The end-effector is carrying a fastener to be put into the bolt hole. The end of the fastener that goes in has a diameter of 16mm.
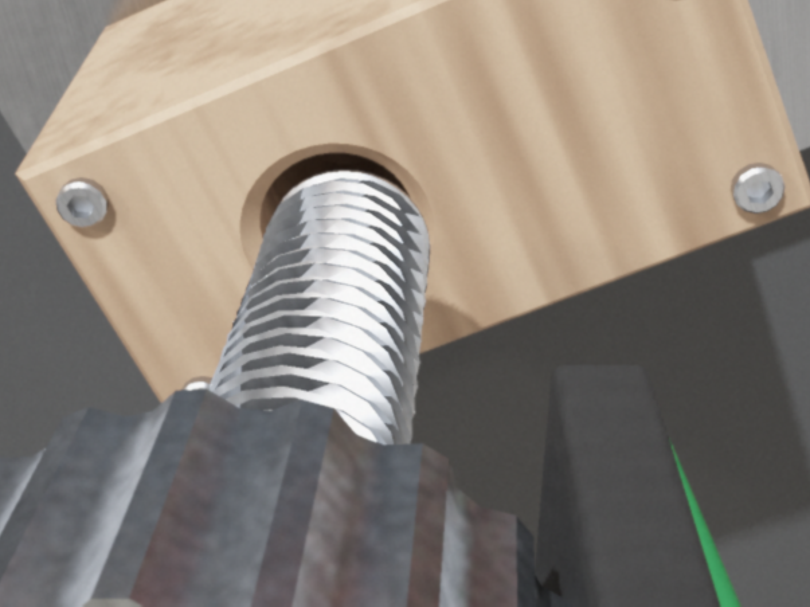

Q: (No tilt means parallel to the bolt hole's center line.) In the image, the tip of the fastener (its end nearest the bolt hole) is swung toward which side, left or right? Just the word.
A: right

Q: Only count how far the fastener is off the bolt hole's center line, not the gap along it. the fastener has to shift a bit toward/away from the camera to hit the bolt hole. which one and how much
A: away, 7 mm

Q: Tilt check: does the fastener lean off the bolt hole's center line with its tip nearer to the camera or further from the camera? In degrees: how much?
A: 0°
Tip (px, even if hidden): [350, 240]
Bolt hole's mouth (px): [337, 231]
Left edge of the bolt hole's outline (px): [258, 227]
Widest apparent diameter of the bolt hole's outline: 158 px
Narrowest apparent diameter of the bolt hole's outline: 138 px
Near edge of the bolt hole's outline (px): [340, 160]
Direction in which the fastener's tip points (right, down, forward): [0.10, -0.41, 0.91]
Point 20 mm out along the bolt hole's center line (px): [330, 333]
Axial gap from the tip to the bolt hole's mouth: 15 mm
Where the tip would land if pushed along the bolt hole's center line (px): [353, 172]
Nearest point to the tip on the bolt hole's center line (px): [332, 304]
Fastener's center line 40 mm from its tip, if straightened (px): [338, 537]
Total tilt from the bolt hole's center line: 6°
